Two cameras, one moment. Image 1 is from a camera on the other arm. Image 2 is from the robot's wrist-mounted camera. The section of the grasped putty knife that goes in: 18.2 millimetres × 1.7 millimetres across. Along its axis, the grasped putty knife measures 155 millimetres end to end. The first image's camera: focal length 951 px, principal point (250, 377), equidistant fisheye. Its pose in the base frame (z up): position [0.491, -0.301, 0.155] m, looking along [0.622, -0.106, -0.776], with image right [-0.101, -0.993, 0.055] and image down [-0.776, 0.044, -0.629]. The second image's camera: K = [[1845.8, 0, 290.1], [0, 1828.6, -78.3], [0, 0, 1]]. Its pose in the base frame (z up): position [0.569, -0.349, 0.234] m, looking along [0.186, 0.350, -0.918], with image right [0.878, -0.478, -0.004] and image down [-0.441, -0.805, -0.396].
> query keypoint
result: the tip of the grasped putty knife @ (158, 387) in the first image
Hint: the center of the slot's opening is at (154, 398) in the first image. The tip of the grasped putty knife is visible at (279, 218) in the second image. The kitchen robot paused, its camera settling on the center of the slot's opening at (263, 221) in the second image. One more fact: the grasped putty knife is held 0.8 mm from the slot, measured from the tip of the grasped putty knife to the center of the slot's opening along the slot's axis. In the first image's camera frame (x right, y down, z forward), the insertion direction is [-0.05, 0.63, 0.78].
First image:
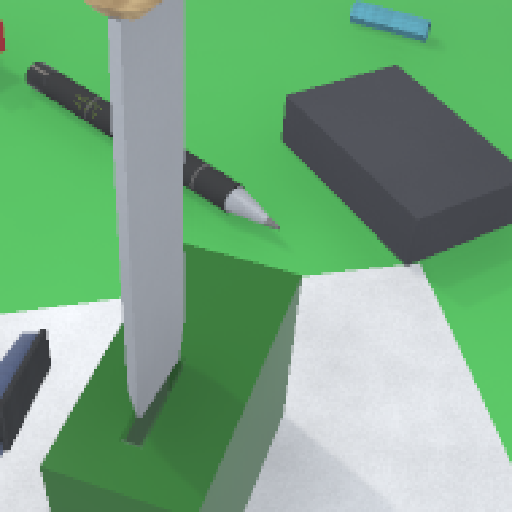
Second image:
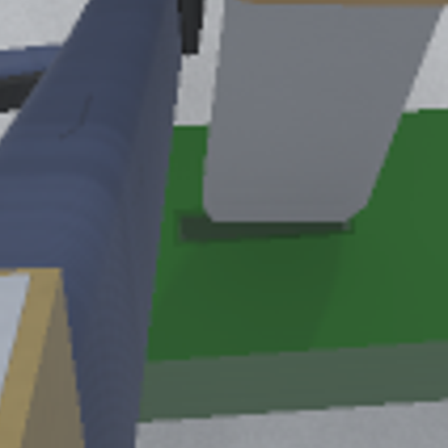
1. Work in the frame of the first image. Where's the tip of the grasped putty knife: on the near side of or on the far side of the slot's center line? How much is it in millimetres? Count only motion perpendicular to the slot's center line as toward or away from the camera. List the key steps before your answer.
The first image: tip at (158, 387), slot at (154, 398)
The second image: tip at (279, 218), slot at (263, 221)
Let g be the gap along the axis, d the offset away from the first image's camera, and s the offset to the right in the first image
s ≈ 0.7 mm
In the first image it looks 1.8 mm out along the axis: 0.61 g + 0.79 d = 1.8
In the second image it looks 1.8 mm across the axis (right is positive): 0.92 d + 0.4 s = 1.8
Solving: g = 0.8 mm, d = 1.7 mm
Final answer: Far side, 1.7 mm
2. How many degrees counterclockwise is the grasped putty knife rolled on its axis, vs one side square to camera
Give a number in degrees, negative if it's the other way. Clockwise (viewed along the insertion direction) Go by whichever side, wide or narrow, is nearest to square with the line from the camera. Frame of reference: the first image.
-27
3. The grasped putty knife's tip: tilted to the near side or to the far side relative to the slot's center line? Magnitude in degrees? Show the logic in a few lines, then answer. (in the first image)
If it were straight, the grasped putty knife would be seen about 38° from end-on
It's seen about 44° from end-on
Its top leans 44 - 38 = 6° to the far side, so its tip points to the near side
Final answer: Near side, 6°
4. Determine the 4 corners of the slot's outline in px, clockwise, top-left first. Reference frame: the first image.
(167, 355), (183, 359), (140, 444), (124, 438)
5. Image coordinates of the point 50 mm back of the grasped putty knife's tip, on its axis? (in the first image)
(150, 134)
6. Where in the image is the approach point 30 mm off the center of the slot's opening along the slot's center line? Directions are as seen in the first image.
(150, 273)
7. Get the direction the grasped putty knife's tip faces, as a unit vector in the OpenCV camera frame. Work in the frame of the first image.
[-0.04, 0.70, 0.71]
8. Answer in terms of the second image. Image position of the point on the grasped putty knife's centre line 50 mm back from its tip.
(319, 57)
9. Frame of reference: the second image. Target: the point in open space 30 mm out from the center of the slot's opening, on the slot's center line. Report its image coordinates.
(258, 148)
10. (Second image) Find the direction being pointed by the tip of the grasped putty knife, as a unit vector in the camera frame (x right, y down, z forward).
[-0.08, 0.44, 0.90]
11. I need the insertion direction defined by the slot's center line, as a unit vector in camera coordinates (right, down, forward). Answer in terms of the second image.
[0.00, 0.40, 0.92]
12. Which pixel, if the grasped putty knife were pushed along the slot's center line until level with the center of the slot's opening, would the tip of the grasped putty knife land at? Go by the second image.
(279, 220)
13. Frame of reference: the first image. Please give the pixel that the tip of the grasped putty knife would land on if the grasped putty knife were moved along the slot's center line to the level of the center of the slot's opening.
(158, 390)
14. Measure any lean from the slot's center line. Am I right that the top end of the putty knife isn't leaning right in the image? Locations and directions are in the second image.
No
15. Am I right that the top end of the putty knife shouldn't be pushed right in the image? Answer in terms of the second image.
Yes
